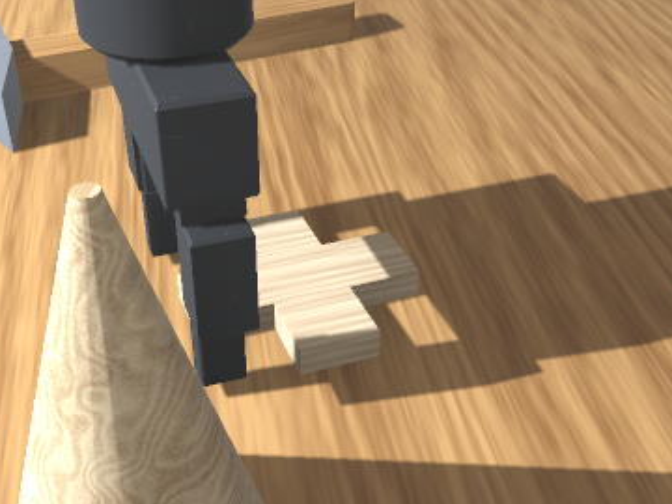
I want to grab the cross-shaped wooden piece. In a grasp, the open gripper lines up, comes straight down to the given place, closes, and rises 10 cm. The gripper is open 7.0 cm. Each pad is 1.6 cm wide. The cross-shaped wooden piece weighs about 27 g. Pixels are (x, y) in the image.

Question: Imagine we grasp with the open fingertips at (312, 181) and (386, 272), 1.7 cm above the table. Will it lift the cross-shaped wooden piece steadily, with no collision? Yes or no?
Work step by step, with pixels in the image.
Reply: Way in: clear.
Between the pads: nothing. They close 0.6 cm short of it.
Answer: No
